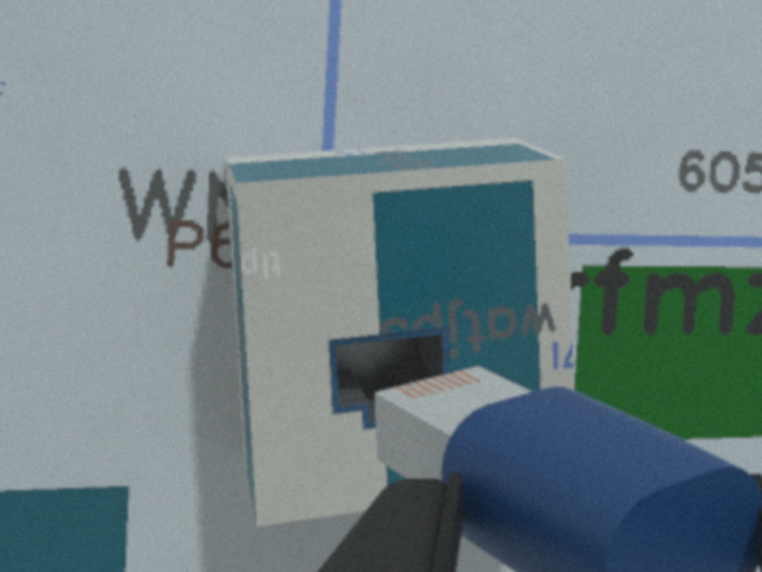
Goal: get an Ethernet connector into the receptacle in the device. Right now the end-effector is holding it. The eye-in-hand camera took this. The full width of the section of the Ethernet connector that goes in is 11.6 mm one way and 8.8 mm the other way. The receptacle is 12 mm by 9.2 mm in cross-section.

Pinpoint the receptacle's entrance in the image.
(390, 370)
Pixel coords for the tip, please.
(427, 411)
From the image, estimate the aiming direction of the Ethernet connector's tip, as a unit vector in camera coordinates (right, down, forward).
[-0.60, -0.12, 0.79]
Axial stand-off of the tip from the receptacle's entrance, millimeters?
22.2 mm
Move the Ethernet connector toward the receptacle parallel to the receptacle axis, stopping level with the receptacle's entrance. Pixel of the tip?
(390, 352)
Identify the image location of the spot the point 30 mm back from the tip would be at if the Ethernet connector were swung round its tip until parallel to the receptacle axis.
(503, 528)
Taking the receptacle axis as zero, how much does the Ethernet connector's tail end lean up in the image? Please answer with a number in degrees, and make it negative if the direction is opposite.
-2
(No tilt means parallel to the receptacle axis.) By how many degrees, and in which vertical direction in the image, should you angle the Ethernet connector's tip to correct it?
2° down
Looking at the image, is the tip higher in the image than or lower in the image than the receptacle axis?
higher
